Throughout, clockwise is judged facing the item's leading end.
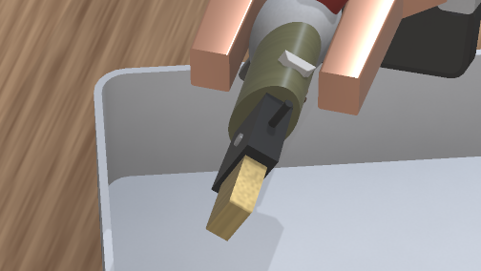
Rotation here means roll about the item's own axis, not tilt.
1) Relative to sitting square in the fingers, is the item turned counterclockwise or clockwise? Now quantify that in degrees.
clockwise, 28°
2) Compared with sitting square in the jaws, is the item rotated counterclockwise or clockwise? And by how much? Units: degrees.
clockwise, 28°
